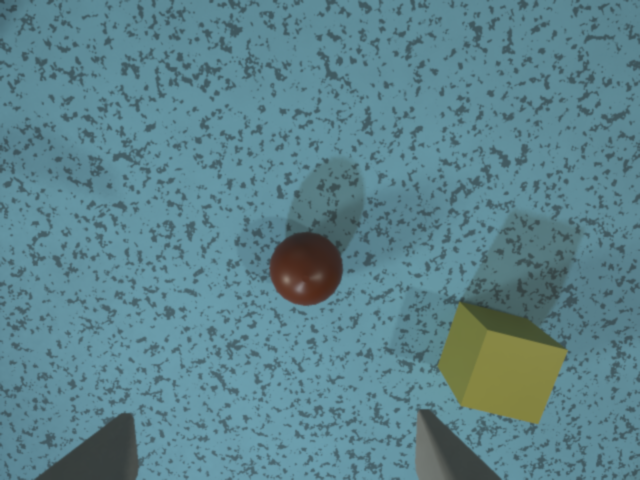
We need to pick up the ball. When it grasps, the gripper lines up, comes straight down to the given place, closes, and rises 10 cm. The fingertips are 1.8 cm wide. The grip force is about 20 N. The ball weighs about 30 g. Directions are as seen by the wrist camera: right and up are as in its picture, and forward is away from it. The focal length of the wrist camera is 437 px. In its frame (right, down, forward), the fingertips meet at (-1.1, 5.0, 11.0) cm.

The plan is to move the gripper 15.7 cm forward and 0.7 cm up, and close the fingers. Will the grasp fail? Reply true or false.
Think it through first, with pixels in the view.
Open fingertips: (244, 311) and (359, 310)
Their height above the table: 3.3 cm
Way in: clear.
The fingers overlap it by 0.7 cm from their tips.
They meet a corner or a slope.
That's too steep for friction to hold.
Answer: true

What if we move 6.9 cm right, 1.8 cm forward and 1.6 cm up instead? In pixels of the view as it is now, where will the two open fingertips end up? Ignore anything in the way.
(400, 359) and (638, 357)

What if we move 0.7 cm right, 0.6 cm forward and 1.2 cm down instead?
(173, 478) and (439, 474)

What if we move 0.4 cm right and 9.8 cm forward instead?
(230, 347) and (378, 345)

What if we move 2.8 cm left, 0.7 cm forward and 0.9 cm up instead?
(43, 395) and (307, 391)
